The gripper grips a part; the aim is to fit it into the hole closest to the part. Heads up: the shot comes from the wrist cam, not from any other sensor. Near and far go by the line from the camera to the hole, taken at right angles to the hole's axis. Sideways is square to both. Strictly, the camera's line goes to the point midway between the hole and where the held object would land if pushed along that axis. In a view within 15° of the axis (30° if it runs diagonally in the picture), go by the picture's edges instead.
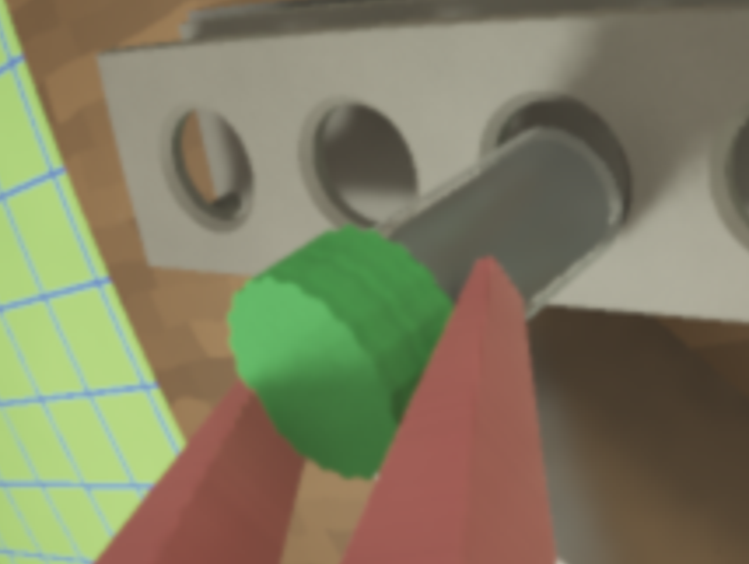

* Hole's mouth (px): (552, 175)
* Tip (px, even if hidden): (563, 193)
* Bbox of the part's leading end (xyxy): [510, 132, 619, 253]
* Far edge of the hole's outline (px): (504, 210)
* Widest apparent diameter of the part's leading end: 131 px
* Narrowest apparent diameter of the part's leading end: 97 px
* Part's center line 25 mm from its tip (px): (460, 268)
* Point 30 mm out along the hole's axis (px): (443, 252)
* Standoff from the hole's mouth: 2.7 mm
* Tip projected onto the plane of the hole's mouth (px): (571, 187)
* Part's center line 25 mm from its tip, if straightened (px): (473, 259)
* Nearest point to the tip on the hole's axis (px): (543, 181)
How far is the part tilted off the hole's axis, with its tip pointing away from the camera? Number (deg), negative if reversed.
-7
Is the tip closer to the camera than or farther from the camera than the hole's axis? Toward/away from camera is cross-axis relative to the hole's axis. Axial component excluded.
Closer
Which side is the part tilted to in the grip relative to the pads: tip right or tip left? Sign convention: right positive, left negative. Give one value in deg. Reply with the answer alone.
16
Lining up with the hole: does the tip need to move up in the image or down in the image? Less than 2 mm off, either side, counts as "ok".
Up
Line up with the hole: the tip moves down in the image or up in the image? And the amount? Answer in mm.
3.2 mm up
